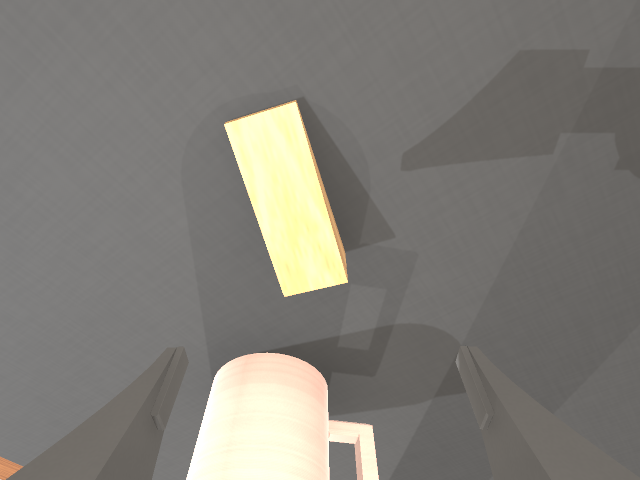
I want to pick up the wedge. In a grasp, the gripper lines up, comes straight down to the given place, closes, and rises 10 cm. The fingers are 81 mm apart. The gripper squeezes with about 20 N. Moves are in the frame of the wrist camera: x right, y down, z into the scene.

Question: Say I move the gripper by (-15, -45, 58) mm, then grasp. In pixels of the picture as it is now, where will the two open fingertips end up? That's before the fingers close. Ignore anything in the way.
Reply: (199, 215) and (377, 215)

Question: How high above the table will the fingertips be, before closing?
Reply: 3 mm

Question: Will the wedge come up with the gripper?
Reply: Yes.
